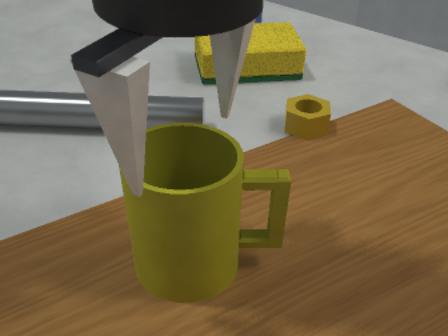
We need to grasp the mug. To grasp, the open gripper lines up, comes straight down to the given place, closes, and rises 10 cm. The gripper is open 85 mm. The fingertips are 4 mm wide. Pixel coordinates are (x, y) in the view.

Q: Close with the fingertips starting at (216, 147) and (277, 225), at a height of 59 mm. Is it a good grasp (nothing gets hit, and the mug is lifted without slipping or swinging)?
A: Yes
